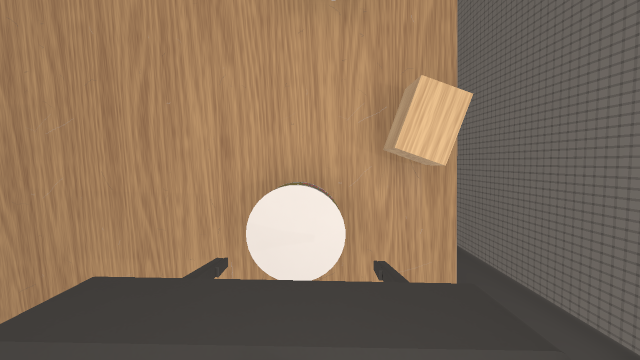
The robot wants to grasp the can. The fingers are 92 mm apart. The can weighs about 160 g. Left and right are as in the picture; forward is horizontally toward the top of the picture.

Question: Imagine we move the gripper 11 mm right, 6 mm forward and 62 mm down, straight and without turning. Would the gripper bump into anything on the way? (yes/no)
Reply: yes

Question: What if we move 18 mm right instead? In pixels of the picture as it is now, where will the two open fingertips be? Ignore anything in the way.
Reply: [256, 261] and [401, 264]

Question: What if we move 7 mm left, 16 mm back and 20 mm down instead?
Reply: [229, 272] and [357, 274]

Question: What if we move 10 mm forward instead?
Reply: [228, 246] and [374, 249]

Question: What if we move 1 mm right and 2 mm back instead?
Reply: [230, 265] and [375, 268]
